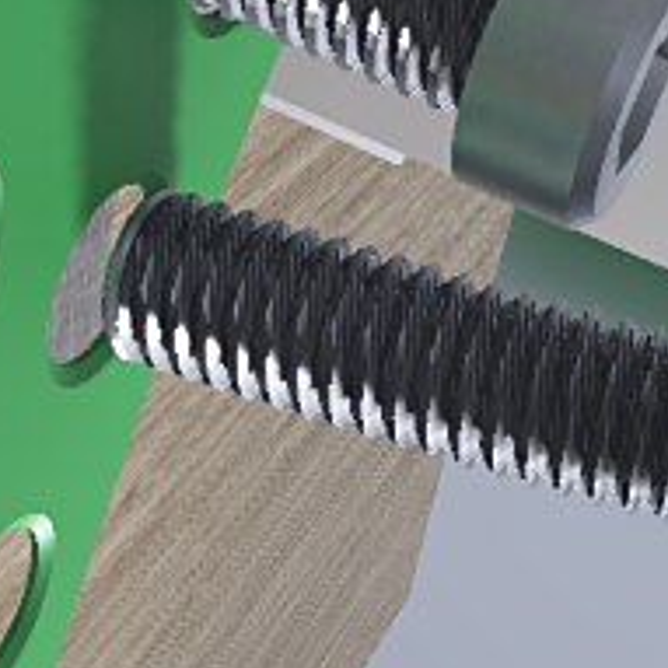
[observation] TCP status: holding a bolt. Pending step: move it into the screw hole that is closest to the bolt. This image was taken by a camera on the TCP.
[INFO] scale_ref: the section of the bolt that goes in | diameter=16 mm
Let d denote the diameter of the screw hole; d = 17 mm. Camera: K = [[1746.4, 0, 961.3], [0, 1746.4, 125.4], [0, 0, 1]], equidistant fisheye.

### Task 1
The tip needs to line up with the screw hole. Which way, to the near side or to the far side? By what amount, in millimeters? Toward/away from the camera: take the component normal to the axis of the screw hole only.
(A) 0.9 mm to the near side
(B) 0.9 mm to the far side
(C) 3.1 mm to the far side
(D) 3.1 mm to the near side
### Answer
D

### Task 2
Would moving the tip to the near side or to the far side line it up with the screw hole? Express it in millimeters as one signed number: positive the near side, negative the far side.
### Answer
3.1
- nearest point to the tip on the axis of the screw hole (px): x=120, y=285
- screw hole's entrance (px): x=109, y=280

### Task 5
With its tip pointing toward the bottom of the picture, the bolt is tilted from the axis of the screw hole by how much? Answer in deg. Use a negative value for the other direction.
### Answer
8

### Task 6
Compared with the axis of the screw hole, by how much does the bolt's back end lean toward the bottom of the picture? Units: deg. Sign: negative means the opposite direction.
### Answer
-8
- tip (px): x=141, y=270

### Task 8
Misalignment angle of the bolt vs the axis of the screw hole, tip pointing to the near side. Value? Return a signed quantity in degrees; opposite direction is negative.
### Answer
-3

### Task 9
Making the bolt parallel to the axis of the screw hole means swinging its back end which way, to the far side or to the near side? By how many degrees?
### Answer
3° to the far side

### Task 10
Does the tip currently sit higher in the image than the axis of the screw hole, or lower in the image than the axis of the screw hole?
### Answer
higher

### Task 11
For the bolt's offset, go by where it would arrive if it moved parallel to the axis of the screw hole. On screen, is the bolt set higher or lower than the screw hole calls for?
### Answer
higher
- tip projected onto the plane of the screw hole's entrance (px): x=130, y=265
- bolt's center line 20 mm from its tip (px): x=348, y=335
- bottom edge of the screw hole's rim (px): x=69, y=370
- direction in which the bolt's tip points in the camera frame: [-0.97, -0.25, -0.01]
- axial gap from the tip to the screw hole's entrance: 1.2 mm
